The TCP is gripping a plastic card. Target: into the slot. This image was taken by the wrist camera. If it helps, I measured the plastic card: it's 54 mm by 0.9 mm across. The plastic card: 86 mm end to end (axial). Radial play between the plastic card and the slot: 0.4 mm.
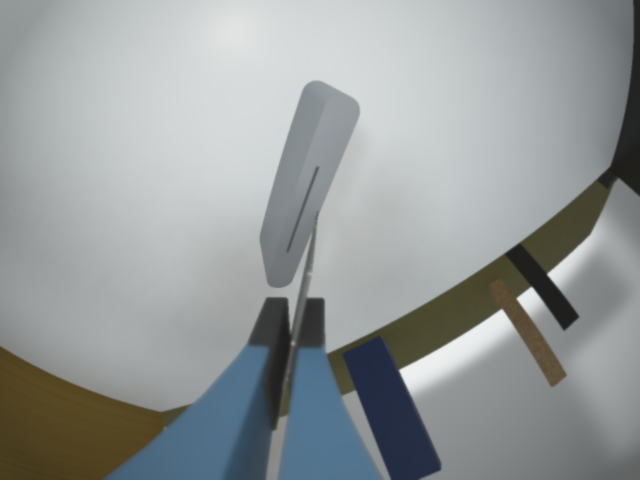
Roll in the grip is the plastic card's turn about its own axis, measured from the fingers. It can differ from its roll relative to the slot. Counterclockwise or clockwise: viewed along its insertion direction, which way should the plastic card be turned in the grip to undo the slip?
It should be turned counterclockwise in the grip.

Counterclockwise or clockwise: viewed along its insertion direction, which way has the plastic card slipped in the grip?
It has slipped clockwise in the grip.

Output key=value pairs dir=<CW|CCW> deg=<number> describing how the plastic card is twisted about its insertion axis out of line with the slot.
dir=CCW deg=3

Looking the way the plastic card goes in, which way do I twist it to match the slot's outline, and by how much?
Clockwise, 3°

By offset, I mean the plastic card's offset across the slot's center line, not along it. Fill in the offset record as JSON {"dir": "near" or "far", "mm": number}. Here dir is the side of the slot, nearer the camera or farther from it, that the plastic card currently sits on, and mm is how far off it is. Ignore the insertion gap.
{"dir": "far", "mm": 21.6}

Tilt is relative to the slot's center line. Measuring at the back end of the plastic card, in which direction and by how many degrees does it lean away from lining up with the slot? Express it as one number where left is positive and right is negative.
+8°

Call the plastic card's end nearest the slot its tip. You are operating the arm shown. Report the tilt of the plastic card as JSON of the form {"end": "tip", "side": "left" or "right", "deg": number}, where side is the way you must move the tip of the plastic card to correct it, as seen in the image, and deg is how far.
{"end": "tip", "side": "left", "deg": 8}

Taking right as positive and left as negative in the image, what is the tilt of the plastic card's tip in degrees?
8°

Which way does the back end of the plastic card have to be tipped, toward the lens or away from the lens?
Away from the lens

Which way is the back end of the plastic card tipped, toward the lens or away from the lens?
Toward the lens
